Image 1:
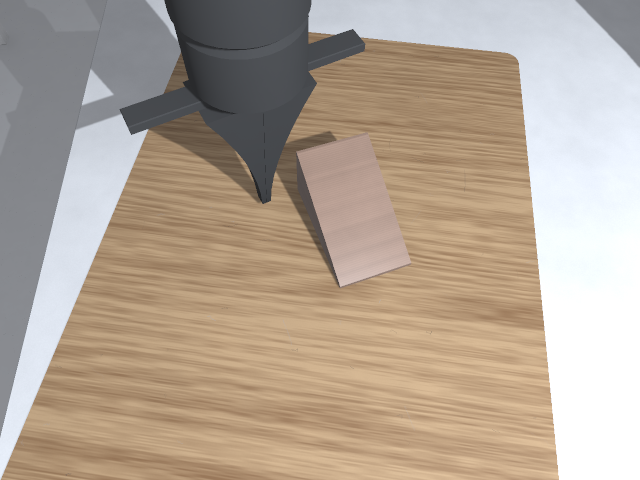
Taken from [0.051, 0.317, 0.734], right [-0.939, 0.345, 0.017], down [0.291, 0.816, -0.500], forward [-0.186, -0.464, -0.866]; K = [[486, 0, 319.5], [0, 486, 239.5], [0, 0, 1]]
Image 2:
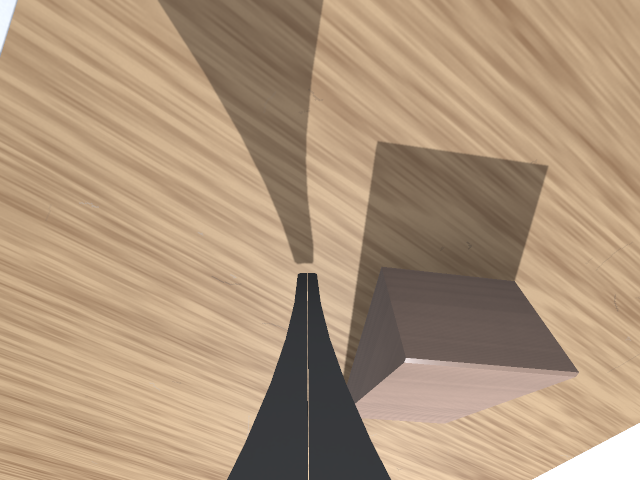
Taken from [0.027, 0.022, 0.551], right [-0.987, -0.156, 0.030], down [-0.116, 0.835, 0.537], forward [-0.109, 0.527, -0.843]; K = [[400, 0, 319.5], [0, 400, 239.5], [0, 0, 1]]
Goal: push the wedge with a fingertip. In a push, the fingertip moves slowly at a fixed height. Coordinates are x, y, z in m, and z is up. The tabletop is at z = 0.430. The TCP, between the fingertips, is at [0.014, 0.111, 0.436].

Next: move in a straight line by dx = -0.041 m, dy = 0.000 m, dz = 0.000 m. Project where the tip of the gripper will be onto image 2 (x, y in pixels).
[416, 291]

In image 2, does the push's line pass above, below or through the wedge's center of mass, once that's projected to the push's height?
Above it

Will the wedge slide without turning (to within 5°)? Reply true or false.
false
